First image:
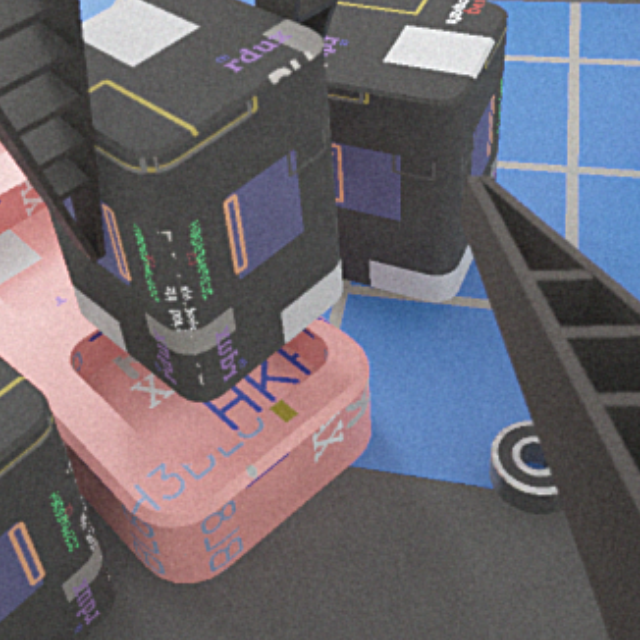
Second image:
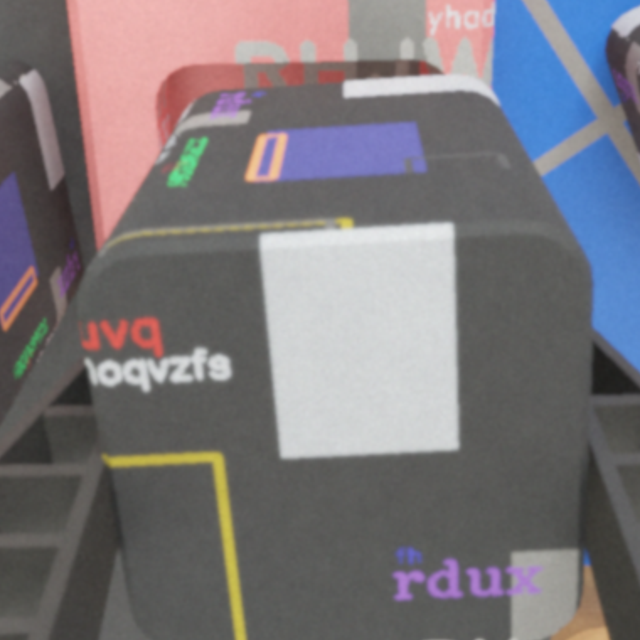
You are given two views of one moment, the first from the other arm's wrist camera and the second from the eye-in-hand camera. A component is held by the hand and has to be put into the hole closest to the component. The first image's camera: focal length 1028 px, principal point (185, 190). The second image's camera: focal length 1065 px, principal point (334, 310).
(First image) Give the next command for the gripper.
Twist the component 2.5° clockwise, as seen from its back end. Move the component 5 mm left and 3 mm towards the camera. Then slide it straight in.

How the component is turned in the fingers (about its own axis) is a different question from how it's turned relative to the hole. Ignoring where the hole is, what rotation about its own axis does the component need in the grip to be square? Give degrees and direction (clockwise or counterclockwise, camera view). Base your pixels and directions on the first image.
2.5° clockwise

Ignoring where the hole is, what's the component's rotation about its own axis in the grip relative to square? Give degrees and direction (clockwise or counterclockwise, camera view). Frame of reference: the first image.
2.5° counterclockwise
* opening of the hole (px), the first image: (196, 353)
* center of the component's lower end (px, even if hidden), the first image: (209, 298)
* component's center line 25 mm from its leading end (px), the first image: (192, 216)
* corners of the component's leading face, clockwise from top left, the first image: (74, 307), (214, 207), (349, 290), (202, 411)
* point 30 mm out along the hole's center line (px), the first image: (178, 260)
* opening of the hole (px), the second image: (308, 206)
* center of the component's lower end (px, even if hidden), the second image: (346, 234)
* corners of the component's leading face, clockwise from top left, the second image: (183, 97), (493, 77), (495, 358), (217, 372)
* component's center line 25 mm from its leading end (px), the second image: (346, 298)
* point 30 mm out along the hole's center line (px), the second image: (303, 276)
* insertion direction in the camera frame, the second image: [0.00, -0.41, 0.91]
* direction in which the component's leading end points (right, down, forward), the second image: [0.01, -0.40, 0.92]
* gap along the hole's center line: 14 mm
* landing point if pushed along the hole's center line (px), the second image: (346, 205)
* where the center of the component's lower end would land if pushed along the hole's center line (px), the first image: (216, 339)
